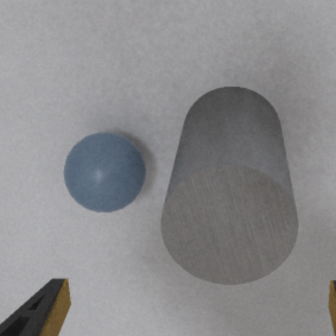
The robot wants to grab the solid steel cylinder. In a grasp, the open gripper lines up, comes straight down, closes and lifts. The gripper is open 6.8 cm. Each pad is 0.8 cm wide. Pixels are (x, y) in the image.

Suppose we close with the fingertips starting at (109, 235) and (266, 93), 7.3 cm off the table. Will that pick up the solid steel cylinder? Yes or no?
No
